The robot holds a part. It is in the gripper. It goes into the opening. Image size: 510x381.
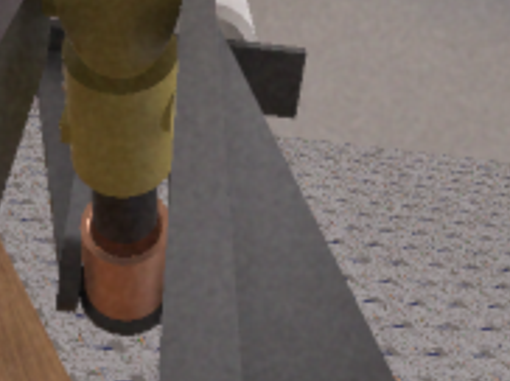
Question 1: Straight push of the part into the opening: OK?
Yes. It's lined up and straight, so guide it straight in.
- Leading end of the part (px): (125, 215)
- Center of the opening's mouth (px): (125, 224)
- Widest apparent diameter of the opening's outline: 72 px
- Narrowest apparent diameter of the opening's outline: 64 px
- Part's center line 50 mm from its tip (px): (119, 30)
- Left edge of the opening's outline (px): (89, 225)
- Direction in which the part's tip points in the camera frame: [-0.03, 0.73, 0.69]
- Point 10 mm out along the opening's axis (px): (124, 193)
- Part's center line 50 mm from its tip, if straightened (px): (119, 30)
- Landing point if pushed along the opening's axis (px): (125, 224)
